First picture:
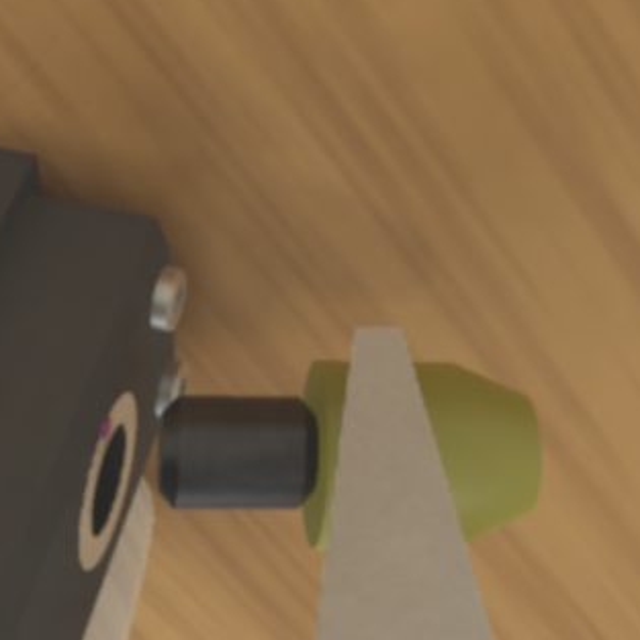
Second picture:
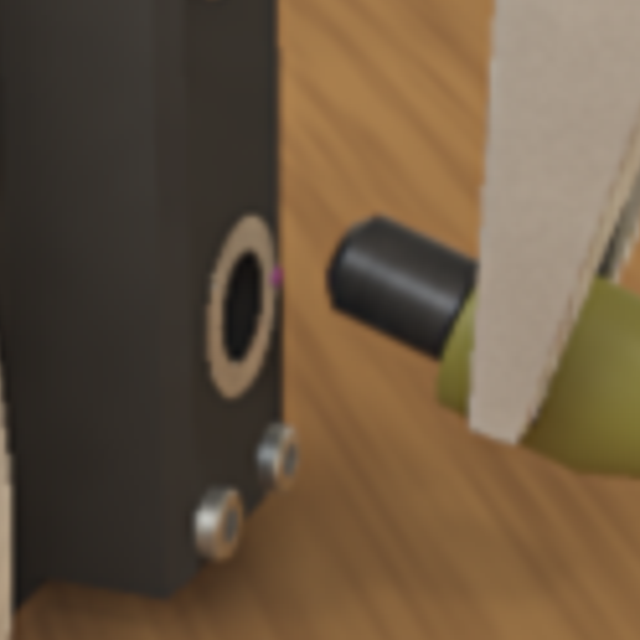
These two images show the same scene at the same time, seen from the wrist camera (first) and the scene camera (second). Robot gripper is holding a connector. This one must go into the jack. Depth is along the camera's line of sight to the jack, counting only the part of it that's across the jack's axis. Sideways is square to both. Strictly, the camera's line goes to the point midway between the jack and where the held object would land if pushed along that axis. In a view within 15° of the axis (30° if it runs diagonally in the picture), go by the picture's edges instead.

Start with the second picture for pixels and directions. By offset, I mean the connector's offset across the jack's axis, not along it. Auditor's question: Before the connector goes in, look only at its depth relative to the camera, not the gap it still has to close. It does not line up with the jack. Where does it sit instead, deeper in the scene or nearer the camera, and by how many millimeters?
Deeper in the scene, 7.9 mm

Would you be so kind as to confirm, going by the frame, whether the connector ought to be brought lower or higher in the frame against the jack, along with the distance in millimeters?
Lower, 5.7 mm

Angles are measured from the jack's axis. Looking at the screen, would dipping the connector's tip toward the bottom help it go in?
Yes

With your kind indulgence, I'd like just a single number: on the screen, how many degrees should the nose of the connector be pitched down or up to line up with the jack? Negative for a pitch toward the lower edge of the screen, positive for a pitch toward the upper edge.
-18°

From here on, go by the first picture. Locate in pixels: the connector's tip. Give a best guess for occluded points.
[159, 451]

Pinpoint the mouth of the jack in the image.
[108, 479]

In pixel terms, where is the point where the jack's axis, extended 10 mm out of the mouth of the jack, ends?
[210, 500]

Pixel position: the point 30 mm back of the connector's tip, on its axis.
[482, 453]

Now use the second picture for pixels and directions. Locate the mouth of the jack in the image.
[242, 306]

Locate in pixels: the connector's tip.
[344, 255]

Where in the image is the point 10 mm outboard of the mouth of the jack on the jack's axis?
[350, 321]

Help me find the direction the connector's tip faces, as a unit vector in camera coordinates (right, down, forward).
[-0.79, -0.42, 0.45]

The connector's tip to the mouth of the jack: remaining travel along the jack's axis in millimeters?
6.1 mm

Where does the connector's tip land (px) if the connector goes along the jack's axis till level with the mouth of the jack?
[280, 247]

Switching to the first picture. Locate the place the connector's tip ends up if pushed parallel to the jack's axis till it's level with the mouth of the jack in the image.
[95, 438]

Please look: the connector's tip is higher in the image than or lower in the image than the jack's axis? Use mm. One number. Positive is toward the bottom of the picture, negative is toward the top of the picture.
-3.2

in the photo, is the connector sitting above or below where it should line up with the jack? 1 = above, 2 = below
1
